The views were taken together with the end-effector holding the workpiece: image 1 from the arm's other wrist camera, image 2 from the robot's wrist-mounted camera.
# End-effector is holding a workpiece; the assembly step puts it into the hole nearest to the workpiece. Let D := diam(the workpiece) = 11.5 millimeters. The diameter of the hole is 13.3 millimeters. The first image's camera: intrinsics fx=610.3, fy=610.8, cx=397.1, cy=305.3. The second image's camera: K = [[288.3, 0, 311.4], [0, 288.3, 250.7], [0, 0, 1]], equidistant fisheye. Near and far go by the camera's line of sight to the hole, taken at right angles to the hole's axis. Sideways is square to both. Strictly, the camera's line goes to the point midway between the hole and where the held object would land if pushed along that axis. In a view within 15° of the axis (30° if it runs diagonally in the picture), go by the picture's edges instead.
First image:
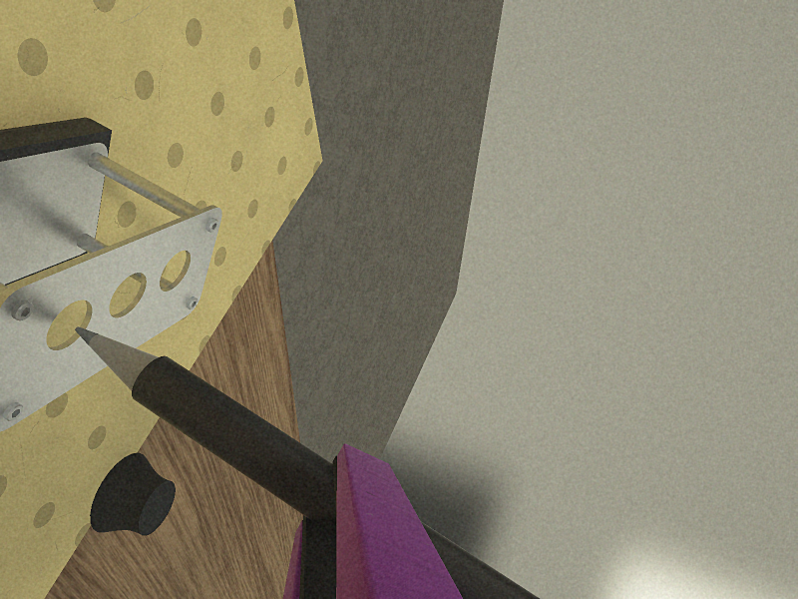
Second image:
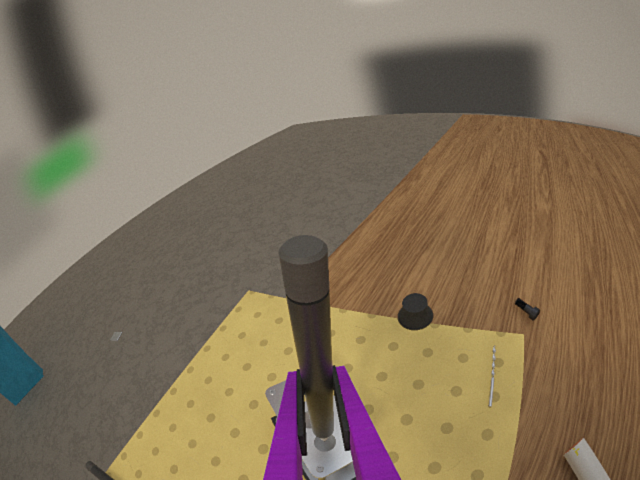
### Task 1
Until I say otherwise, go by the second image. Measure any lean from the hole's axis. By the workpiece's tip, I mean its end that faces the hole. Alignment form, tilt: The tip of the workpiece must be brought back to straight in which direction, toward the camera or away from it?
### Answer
The tip must be brought back 6° toward the camera.
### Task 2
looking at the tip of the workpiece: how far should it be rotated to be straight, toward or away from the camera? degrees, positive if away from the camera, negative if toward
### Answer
-6°
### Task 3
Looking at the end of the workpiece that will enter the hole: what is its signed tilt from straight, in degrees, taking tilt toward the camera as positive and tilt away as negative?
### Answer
-6°
